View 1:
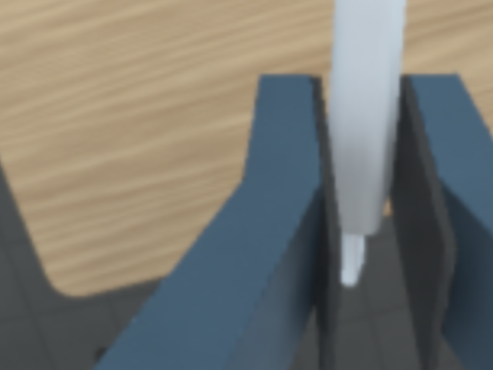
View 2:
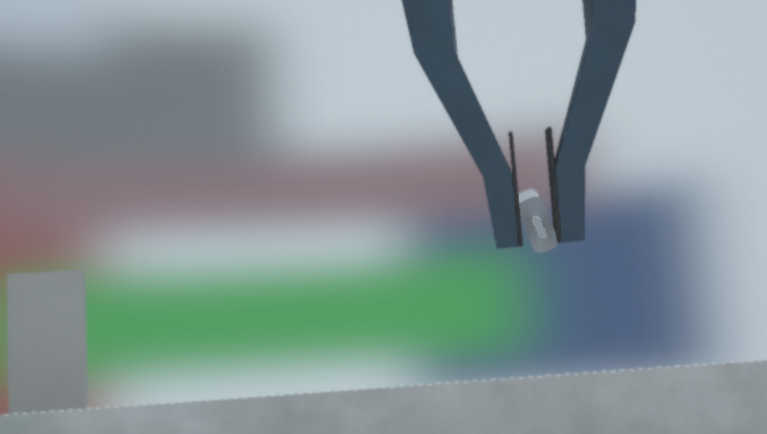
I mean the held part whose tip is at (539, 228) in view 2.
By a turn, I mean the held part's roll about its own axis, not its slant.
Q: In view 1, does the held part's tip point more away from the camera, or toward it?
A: away
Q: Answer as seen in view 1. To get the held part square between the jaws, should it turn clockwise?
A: no
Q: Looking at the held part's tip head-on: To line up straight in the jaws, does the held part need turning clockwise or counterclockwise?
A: clockwise
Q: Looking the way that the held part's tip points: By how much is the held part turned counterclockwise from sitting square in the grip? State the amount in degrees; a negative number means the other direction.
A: -16
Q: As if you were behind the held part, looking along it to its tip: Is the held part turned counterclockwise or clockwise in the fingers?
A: clockwise
